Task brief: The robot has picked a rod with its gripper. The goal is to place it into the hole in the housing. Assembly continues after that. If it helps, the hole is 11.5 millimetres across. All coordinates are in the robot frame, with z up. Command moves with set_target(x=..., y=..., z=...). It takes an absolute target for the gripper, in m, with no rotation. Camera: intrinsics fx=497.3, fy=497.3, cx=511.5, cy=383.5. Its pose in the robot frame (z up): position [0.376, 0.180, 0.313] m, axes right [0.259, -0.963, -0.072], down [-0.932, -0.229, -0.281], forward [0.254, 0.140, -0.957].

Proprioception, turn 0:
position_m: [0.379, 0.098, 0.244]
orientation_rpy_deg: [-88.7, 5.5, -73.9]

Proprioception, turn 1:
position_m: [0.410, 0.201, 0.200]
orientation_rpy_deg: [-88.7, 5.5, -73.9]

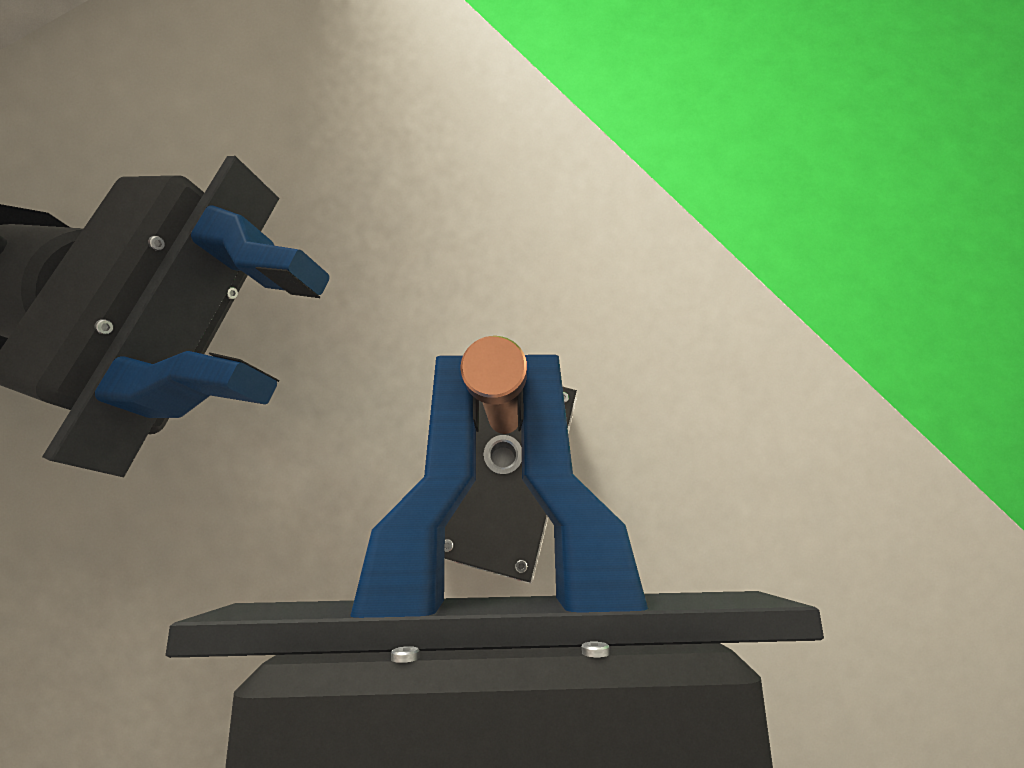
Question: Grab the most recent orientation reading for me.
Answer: [-88.7, 5.5, -73.9]
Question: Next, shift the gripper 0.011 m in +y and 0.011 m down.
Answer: set_target(x=0.410, y=0.212, z=0.189)
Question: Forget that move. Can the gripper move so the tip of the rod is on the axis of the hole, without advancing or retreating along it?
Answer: set_target(x=0.409, y=0.201, z=0.200)
